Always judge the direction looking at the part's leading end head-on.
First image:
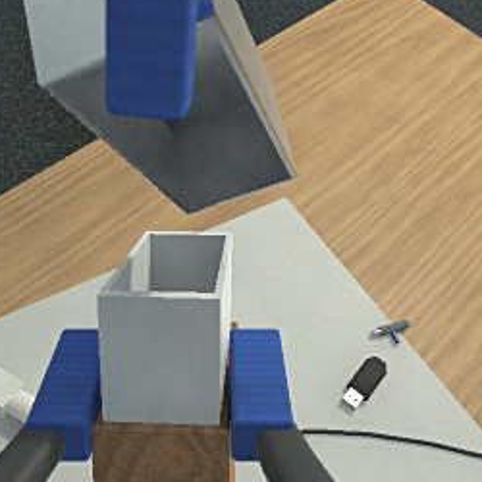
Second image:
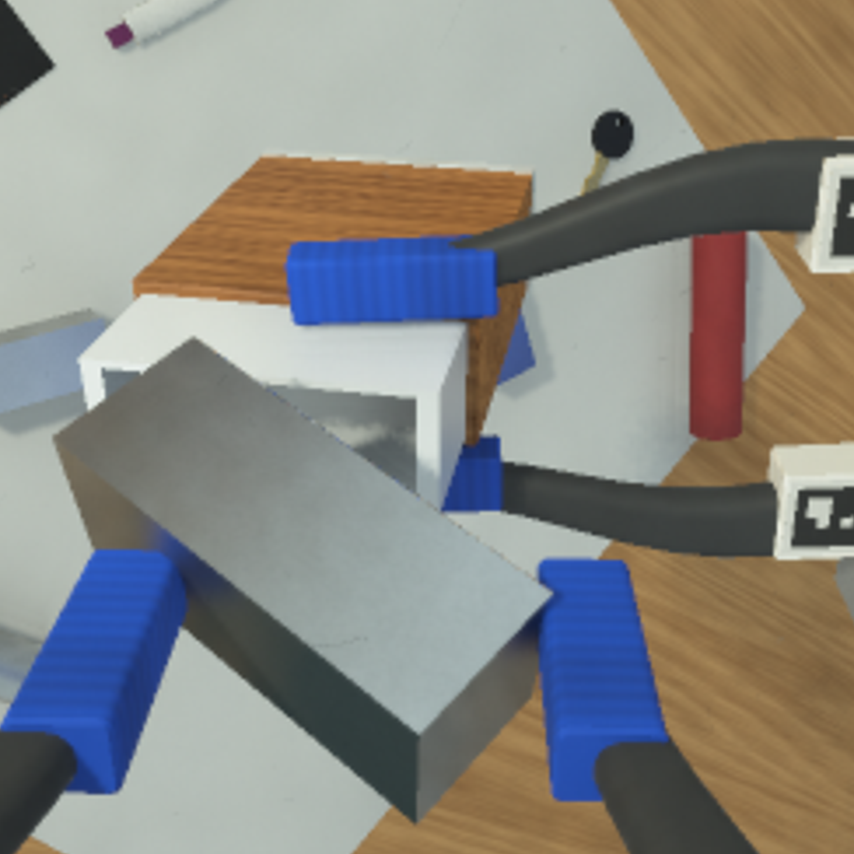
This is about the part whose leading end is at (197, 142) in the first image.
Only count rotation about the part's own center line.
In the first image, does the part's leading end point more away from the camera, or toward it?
toward

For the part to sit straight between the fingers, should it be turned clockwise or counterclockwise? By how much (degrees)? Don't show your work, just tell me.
2° clockwise
